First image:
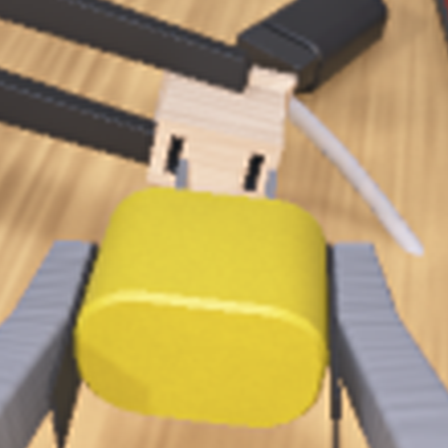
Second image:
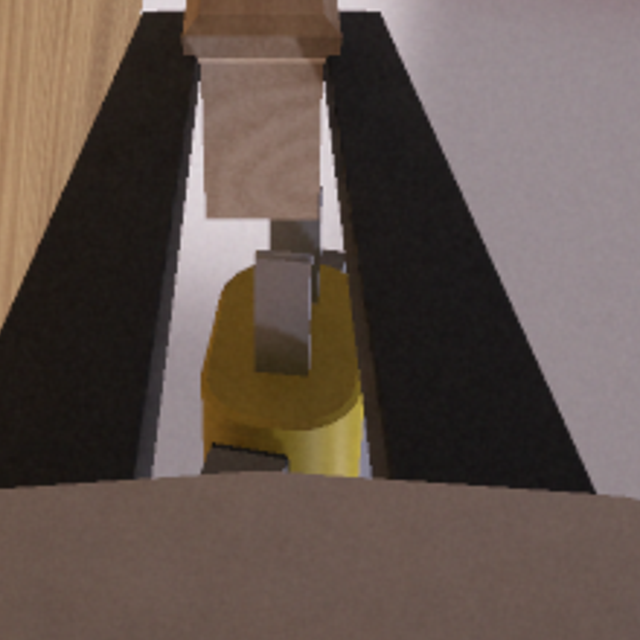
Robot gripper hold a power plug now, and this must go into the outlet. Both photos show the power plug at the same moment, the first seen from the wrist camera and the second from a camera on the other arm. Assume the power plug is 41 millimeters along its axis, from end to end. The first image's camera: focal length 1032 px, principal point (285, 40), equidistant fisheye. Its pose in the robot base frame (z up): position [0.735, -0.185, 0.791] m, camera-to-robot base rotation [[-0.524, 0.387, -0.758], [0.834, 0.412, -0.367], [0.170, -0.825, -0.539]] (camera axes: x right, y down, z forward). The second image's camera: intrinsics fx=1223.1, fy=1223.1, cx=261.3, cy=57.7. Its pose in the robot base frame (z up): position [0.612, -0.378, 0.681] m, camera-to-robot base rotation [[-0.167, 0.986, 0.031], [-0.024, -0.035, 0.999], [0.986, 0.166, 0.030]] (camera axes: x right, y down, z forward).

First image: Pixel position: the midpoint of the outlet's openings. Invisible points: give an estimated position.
(213, 164)
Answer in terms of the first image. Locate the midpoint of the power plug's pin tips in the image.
(227, 181)
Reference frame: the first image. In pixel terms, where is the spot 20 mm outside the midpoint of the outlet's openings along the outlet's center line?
(202, 236)
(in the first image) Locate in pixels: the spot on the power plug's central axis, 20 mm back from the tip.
(215, 260)
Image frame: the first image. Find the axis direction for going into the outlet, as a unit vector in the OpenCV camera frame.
[0.02, -0.40, 0.91]
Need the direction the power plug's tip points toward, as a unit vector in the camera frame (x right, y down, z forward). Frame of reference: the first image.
[0.03, -0.40, 0.92]
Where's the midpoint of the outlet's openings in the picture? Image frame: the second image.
(261, 162)
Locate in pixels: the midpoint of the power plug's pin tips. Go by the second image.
(289, 218)
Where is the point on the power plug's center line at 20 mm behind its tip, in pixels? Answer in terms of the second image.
(287, 348)
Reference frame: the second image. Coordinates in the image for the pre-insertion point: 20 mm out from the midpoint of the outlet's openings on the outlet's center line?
(261, 300)
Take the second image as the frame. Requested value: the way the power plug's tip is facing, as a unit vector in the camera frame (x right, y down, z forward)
[0.00, -0.86, -0.51]
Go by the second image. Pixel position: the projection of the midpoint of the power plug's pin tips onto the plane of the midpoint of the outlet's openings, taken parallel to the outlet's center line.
(290, 151)
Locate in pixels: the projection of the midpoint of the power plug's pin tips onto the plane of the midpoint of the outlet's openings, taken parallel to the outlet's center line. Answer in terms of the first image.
(231, 149)
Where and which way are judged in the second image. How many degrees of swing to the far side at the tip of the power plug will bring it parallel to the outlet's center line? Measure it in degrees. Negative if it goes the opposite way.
-1
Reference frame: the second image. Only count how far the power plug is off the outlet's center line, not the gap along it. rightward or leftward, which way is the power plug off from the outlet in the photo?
rightward
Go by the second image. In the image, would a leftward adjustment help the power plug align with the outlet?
Yes
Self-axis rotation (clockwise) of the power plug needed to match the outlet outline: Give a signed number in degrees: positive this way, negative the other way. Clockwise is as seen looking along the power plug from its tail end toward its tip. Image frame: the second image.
8
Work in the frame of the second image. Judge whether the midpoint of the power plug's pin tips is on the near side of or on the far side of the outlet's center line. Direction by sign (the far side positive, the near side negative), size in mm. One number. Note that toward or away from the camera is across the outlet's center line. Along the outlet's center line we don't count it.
2.2
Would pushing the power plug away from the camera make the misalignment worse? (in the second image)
Yes
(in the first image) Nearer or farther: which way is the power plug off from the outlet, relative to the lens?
Nearer
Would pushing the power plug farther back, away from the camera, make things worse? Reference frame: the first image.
No
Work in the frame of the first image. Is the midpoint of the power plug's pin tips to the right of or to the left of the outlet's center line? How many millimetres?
2.4 mm right
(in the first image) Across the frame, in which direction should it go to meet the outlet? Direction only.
left
